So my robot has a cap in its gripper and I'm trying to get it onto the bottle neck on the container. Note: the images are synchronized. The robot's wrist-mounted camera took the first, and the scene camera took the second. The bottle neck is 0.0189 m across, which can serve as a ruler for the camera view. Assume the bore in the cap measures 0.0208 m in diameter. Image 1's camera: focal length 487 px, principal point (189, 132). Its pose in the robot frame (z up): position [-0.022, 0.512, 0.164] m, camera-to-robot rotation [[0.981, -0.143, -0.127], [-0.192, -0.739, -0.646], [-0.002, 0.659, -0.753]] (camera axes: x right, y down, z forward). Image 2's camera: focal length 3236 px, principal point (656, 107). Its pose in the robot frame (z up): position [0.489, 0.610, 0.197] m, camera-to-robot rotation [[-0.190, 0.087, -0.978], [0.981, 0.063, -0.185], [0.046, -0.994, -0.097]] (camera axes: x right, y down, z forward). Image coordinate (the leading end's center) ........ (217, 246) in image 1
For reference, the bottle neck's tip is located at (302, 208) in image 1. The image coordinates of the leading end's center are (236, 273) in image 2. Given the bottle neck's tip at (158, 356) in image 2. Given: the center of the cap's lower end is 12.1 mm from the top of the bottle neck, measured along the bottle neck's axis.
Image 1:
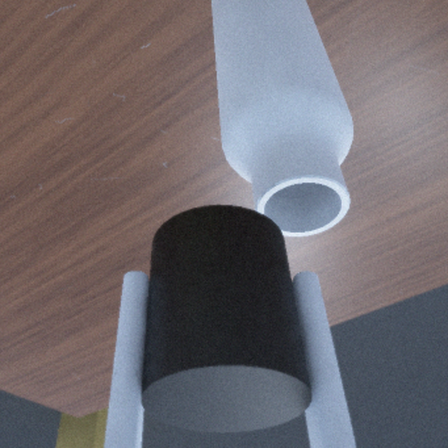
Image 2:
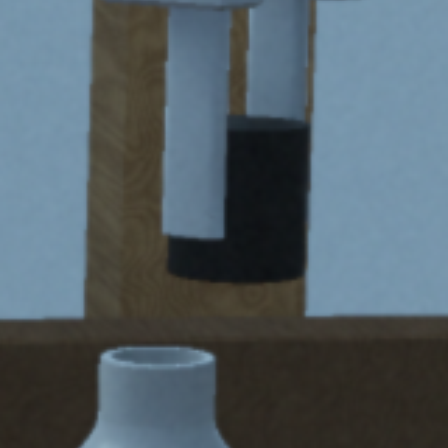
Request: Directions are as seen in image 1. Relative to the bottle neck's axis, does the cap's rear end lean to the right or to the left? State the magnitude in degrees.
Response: 0°
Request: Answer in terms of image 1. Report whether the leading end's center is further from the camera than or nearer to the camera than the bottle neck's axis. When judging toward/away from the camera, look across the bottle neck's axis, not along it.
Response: nearer
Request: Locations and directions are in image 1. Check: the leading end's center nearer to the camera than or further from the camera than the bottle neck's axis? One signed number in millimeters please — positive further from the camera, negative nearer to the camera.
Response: -7
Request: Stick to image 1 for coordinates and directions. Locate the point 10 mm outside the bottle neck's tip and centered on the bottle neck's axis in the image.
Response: (311, 250)
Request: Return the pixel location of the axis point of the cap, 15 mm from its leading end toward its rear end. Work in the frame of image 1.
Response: (222, 328)
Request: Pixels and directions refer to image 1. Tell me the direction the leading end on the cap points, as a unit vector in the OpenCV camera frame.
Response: [0.00, -0.66, 0.75]
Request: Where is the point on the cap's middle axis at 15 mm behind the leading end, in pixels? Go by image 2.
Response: (239, 185)
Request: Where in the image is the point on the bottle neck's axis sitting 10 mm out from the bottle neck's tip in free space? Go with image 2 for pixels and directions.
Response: (160, 296)
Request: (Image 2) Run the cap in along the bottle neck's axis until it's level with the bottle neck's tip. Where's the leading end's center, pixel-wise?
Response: (234, 344)
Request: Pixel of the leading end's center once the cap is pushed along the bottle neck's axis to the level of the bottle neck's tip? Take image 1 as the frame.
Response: (215, 194)
